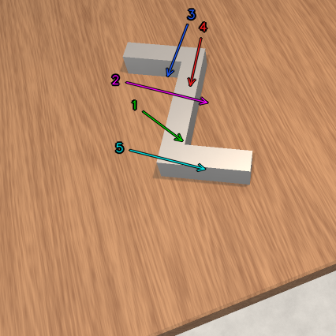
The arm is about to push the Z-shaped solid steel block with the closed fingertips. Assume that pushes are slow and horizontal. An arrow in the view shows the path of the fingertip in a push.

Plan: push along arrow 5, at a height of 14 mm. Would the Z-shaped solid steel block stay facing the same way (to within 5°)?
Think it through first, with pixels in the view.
The push goes from (129, 150) to (204, 169).
In the view, it goes mostly right.
The center of mass is at (184, 108).
The push's line passes below the center of mass.
Pushing right, below the center of mass, turns it counterclockwise.
Answer: No.
